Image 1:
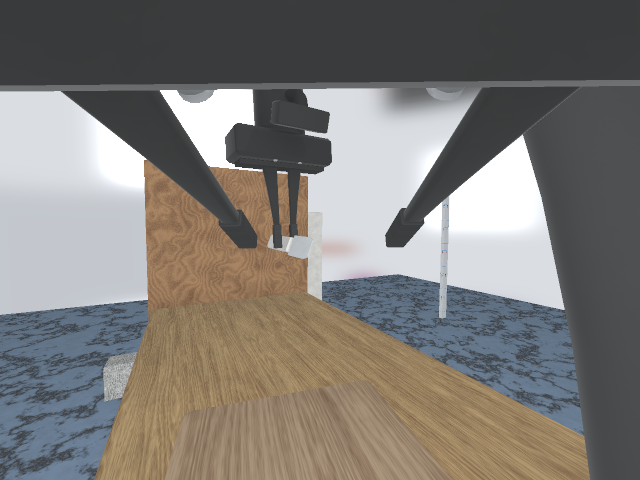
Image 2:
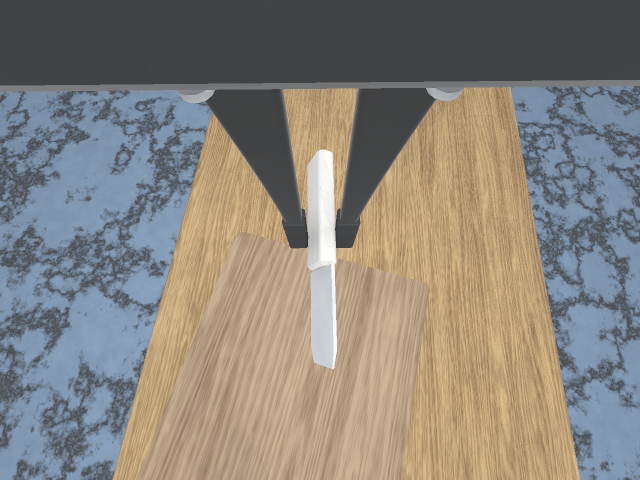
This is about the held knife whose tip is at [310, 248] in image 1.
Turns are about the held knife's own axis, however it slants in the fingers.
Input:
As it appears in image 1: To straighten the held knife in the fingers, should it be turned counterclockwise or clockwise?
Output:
counterclockwise
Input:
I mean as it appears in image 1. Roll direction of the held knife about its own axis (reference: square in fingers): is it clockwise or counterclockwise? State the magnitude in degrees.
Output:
clockwise, 23°
